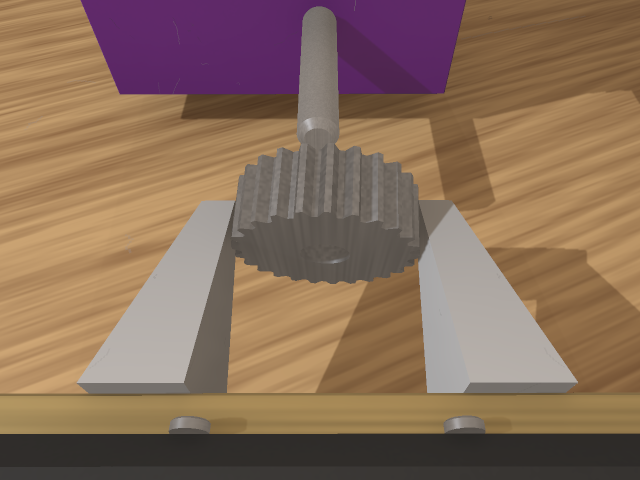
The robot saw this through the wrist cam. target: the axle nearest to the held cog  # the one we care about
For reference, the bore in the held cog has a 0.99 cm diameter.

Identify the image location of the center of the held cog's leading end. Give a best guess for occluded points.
(327, 195)

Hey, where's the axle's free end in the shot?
(317, 139)

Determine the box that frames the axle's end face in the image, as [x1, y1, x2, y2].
[304, 128, 331, 149]

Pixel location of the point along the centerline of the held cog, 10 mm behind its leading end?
(325, 239)

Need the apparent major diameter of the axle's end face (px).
28 px

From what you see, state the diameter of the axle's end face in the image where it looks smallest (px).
21 px

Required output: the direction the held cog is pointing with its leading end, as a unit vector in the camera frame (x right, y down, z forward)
[0.05, -0.92, 0.38]

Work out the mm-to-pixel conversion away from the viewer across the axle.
3.5

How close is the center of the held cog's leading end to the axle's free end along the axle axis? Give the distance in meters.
0.0151 m

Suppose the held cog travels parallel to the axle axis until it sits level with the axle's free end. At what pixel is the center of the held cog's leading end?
(327, 145)

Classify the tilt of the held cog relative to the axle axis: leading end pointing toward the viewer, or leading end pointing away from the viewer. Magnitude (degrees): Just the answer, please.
toward, 13 deg

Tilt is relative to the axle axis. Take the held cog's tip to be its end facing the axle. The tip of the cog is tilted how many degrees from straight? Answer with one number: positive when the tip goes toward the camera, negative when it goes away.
+13°

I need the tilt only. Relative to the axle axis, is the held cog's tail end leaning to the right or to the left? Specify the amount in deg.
left, 3 deg

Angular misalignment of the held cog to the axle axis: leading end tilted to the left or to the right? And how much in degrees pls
right, 3 deg

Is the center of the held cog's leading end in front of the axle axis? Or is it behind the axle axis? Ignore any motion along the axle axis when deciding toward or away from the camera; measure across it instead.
behind

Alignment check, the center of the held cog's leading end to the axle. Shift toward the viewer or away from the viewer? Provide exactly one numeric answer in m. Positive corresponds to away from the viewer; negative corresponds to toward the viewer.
-0.0017

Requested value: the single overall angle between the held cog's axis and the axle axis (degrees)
14 deg
